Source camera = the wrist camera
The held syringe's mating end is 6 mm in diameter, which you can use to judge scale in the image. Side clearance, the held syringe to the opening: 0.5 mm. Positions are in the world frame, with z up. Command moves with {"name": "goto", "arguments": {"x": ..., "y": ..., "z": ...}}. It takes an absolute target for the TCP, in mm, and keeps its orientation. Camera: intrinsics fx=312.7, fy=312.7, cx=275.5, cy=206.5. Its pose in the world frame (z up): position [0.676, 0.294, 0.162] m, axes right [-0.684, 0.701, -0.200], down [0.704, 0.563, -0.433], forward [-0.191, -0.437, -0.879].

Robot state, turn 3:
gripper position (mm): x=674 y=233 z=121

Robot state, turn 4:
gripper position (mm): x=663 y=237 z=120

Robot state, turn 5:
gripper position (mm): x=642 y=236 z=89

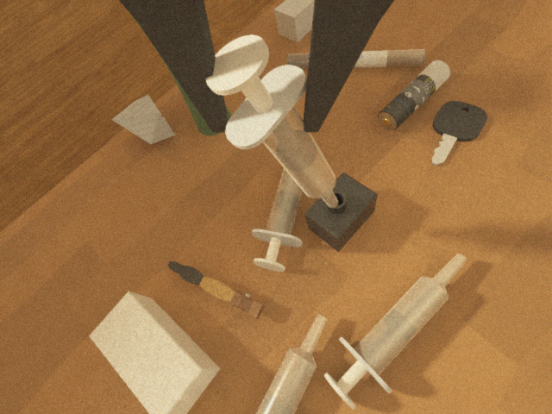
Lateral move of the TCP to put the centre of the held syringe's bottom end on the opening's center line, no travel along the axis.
{"name": "goto", "arguments": {"x": 637, "y": 233, "z": 89}}

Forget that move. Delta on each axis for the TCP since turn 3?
x=-32 y=3 z=-32

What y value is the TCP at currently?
236

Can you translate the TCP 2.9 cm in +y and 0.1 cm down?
{"name": "goto", "arguments": {"x": 642, "y": 265, "z": 88}}
